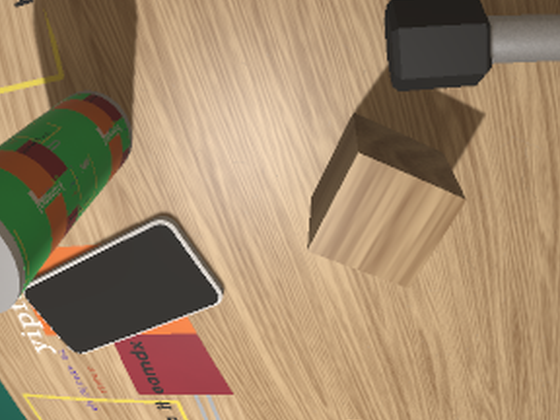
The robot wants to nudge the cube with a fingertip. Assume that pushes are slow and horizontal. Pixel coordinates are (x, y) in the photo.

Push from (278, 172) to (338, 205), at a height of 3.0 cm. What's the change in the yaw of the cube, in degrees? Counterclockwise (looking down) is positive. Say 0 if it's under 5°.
20
